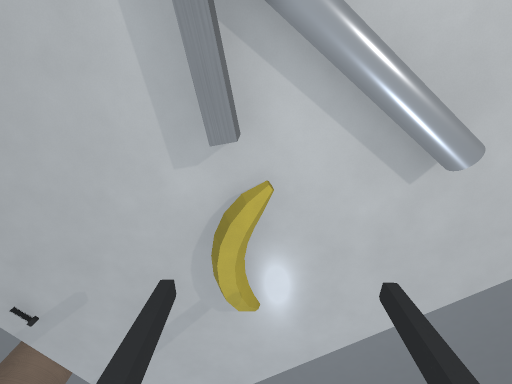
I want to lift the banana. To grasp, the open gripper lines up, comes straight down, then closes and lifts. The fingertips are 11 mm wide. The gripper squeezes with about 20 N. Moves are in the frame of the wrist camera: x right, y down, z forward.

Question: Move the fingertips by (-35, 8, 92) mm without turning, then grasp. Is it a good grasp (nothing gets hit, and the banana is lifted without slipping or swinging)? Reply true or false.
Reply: true

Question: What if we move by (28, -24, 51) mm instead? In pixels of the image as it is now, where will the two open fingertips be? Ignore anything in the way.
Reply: (239, 223) and (381, 224)

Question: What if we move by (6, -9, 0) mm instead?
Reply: (188, 268) and (394, 271)

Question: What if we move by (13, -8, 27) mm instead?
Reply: (211, 254) and (378, 256)
